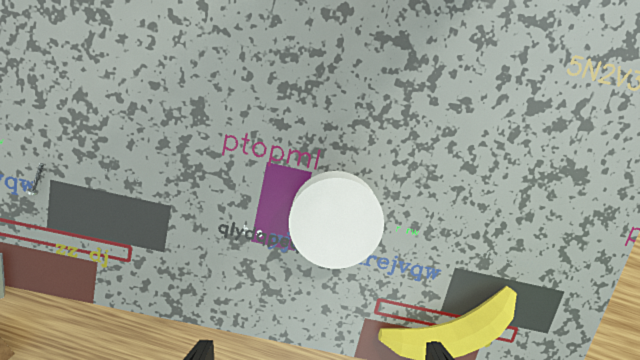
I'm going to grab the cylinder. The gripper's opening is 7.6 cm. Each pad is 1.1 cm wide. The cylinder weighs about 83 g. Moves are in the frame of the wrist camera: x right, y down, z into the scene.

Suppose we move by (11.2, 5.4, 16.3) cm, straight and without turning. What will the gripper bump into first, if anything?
The banana

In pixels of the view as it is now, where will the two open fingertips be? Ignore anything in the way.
(411, 323) and (505, 324)

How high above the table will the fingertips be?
0.6 cm

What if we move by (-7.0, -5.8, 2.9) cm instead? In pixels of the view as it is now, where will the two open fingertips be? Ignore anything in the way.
(74, 190) and (246, 191)

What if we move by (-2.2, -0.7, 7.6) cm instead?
(214, 276) and (347, 277)
